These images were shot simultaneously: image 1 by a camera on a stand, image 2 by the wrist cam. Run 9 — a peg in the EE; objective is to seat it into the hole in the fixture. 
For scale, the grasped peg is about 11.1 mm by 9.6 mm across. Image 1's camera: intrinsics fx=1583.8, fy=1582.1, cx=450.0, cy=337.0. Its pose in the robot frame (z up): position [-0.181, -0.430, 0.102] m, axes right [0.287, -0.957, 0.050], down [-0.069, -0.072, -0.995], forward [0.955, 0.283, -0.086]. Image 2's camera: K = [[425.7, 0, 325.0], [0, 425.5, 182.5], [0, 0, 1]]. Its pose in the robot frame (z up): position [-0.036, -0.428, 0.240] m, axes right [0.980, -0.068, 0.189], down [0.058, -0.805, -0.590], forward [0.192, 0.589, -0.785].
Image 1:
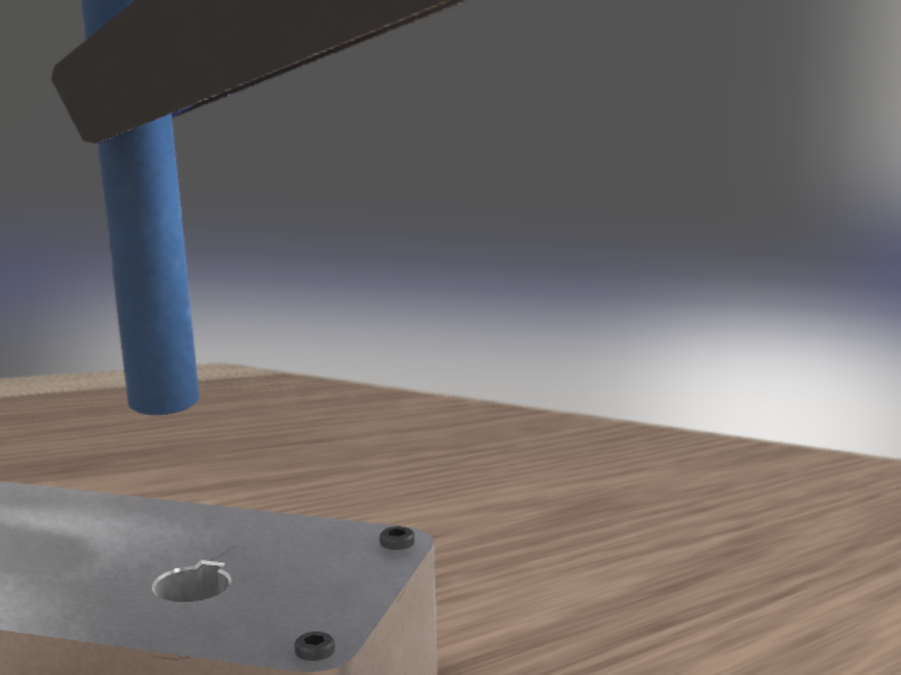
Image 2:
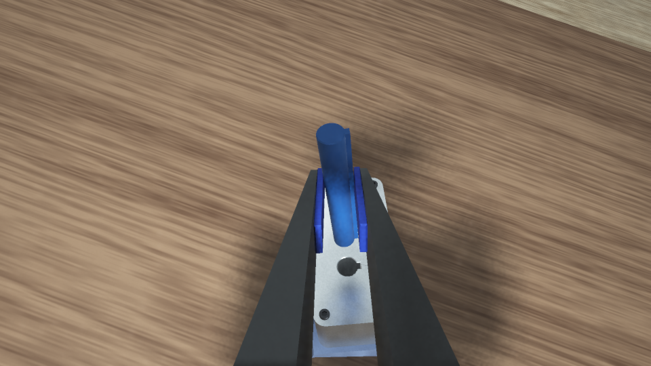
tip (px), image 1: (164, 402)
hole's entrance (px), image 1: (191, 583)
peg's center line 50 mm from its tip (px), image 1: (123, 31)
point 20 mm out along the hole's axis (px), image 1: (181, 451)
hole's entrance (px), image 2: (347, 266)
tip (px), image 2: (344, 238)
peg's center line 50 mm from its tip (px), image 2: (335, 172)
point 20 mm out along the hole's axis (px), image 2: (346, 248)
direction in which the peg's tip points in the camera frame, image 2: [0.10, 0.58, 0.81]
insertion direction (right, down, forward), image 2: [0.05, 0.59, 0.81]
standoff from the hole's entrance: 27.5 mm
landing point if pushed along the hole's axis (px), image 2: (345, 264)
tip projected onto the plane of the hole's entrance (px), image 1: (179, 585)

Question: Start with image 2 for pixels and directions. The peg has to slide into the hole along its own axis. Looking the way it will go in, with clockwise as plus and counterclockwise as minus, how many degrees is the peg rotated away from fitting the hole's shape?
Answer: -3°

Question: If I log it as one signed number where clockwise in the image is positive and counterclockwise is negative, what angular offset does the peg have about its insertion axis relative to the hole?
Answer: -3°

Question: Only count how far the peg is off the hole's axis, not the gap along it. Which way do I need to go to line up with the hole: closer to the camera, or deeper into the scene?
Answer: Closer to the camera.

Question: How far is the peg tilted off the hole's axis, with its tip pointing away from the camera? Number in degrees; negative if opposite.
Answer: 0

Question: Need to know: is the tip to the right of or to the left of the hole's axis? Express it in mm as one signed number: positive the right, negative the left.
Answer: -1.1

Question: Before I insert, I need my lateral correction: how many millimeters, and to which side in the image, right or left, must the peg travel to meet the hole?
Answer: 1.1 mm, right
